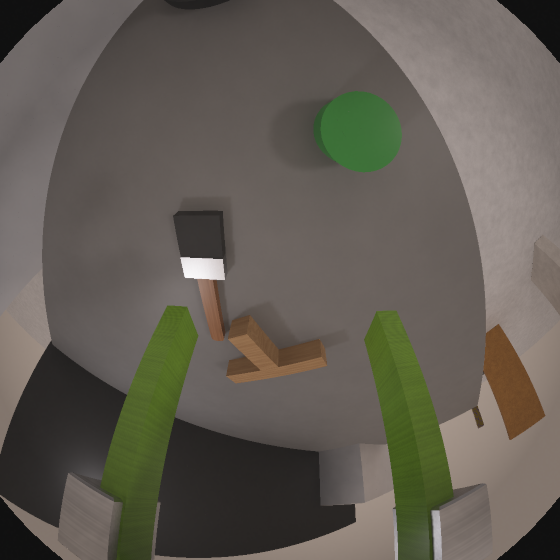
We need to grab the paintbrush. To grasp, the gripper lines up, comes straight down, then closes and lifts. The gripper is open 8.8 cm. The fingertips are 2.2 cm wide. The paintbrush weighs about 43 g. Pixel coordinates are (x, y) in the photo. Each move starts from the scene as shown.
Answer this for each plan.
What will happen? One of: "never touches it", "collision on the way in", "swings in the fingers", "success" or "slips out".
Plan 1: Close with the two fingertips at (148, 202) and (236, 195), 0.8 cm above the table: never touches it
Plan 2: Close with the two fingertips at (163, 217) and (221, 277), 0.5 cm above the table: collision on the way in
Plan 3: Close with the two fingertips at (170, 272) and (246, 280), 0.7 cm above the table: success
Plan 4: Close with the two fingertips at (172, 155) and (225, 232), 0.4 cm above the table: collision on the way in
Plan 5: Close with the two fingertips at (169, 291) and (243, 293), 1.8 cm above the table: never touches it
